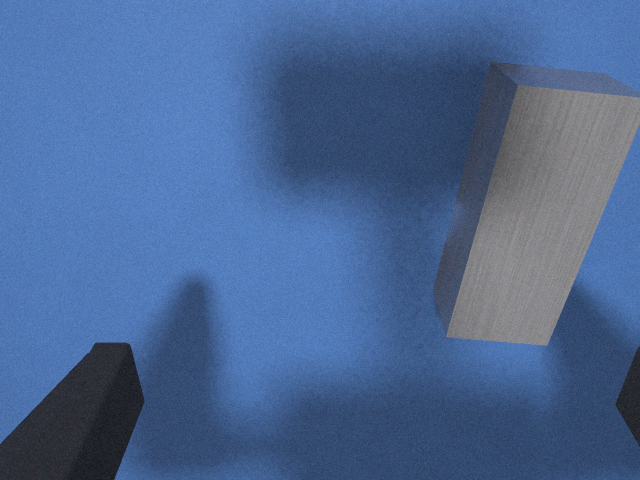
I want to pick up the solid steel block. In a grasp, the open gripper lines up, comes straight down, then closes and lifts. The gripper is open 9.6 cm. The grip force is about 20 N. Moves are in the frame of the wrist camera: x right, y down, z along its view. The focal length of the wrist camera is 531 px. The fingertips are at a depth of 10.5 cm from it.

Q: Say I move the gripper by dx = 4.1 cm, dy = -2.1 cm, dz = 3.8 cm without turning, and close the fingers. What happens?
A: It's held firmly, and lifts cleanly.
